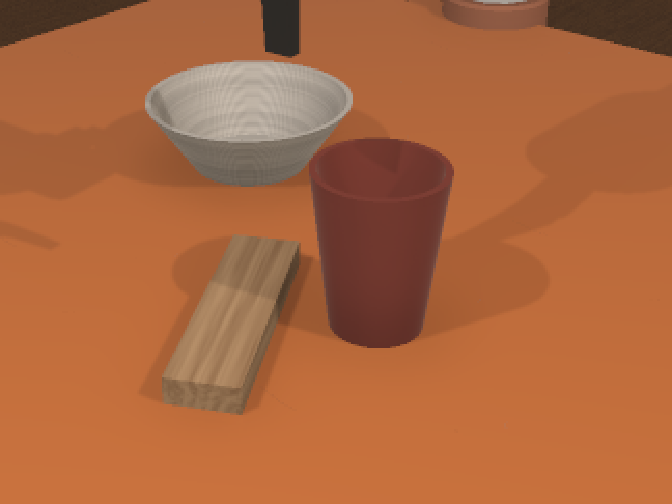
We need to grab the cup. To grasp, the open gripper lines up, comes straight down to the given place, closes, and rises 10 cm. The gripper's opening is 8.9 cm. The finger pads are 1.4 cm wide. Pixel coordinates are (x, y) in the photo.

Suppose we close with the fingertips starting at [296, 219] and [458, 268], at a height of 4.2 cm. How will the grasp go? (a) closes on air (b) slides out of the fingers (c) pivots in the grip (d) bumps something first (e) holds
e
